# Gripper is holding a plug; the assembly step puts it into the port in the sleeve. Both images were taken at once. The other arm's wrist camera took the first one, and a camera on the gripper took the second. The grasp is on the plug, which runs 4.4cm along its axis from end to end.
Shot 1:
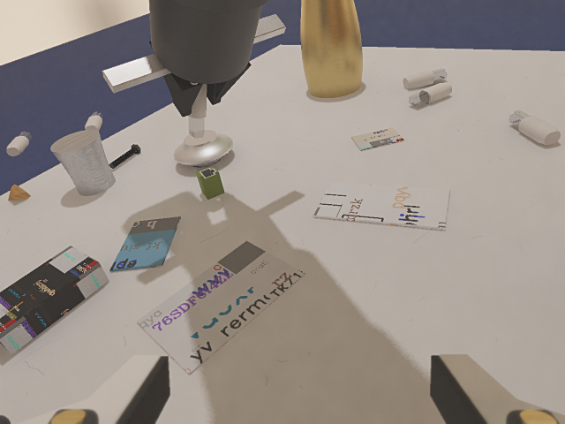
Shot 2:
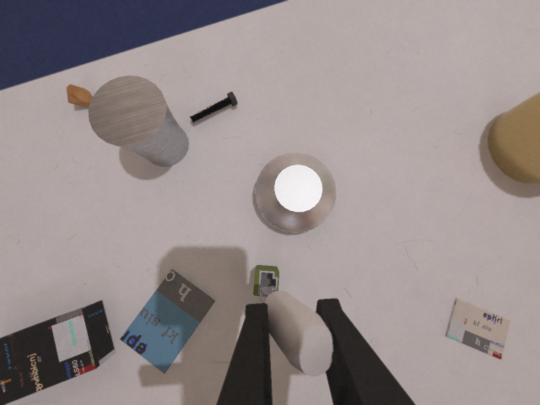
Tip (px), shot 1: (195, 135)
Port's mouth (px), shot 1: (207, 173)
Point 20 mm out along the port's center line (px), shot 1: (200, 150)
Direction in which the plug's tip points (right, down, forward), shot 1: [-0.11, 0.88, 0.46]
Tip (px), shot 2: (266, 299)
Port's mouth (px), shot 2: (266, 283)
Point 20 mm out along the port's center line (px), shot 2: (266, 291)
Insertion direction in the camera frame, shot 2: [-0.03, 0.14, 0.99]
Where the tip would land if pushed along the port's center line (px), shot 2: (266, 283)
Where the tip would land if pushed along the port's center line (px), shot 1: (207, 173)
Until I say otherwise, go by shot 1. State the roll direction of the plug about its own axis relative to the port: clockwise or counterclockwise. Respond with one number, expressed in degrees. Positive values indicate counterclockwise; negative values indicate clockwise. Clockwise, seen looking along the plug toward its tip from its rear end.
7
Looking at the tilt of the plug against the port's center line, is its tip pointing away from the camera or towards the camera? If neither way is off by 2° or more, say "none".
Towards
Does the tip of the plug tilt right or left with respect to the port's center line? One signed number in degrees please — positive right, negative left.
-17
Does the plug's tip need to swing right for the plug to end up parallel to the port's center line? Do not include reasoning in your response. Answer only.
Yes
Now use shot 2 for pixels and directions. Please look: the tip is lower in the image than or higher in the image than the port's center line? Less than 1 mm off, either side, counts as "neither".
neither
